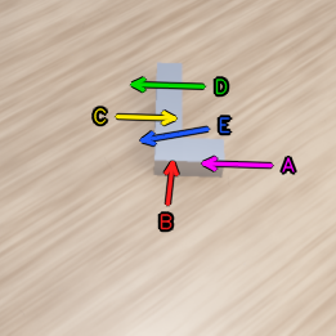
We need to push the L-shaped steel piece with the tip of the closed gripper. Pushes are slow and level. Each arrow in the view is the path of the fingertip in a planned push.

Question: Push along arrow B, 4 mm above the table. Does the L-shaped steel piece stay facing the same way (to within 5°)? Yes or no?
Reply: Yes
